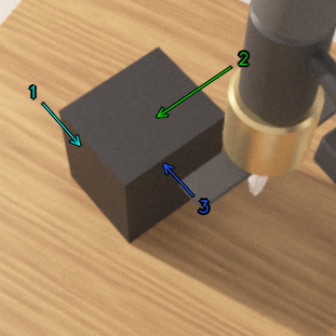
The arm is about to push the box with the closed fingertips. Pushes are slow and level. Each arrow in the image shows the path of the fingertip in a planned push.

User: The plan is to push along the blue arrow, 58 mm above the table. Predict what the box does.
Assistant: It slides along with almost no turn.
